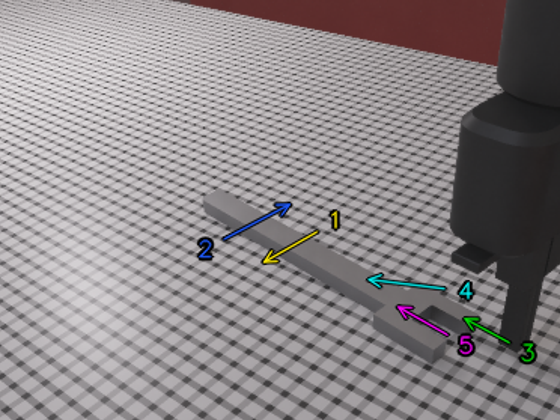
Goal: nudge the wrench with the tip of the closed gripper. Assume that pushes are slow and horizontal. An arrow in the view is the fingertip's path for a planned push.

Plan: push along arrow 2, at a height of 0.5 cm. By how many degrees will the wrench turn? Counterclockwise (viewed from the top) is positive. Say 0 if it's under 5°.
-22
